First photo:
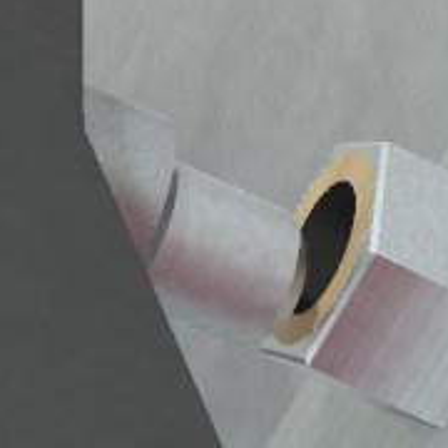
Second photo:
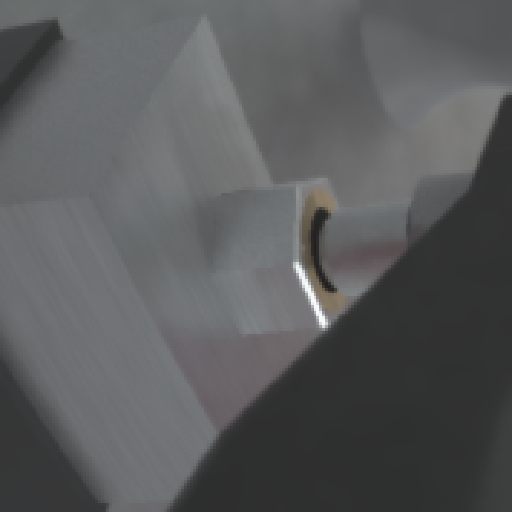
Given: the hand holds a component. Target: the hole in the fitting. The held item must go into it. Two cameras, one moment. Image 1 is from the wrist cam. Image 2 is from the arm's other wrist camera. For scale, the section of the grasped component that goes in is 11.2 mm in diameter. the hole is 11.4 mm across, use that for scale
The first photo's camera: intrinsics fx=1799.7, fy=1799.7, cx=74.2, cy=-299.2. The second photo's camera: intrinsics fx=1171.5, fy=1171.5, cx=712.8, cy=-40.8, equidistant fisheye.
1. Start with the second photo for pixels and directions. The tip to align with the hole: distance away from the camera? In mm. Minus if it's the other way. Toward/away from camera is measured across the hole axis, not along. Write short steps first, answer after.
The second photo: tip at [332, 253], hole at [326, 250]
The first photo: tip at [282, 287], hole at [319, 246]
Let g be the gap along the axis, d the offset away from the second photo's camera, and s the offset downward in the second photo
s ≈ 0.5 mm
In the second photo it looks 0.6 mm out along the axis: 0.93 g + 0.37 d = 0.6
In the first photo it looks 4.1 mm across the axis (down is positive): -0.86 d - 0.51 s = 4.1
Solving: g = 2.7 mm, d = -5.1 mm
Answer: 5.1
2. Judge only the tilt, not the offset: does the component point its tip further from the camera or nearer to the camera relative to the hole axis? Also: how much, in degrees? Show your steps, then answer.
Tip at [332, 253]
10 mm back along its center line: [405, 245]
If it were straight, that would be at [405, 244]
The difference has a component of 1.0 px nearer to the camera
At about 2.45 px/mm, that's 1.0 / 2.45 = 0.4 mm
Its tail end leans asin(0.4 / 10) = 2° that way, so its tip points further from the camera
Answer: 2° further
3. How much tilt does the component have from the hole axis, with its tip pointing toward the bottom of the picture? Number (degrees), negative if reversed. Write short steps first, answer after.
Tip at [332, 253]
10 mm back along its center line: [405, 245]
If it were straight, that would be at [405, 244]
The difference has a component of 1.4 px toward the bottom of the picture
At about 8.05 px/mm, that's 1.4 / 8.05 = 0.2 mm
Its tail end leans asin(0.2 / 10) = 1° that way, so its tip points toward the top of the picture
Answer: -1
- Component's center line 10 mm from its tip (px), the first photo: [170, 238]
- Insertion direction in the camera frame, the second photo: [-0.99, 0.17, 0.01]
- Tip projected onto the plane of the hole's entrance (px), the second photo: [312, 255]
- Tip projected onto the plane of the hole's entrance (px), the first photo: [311, 301]
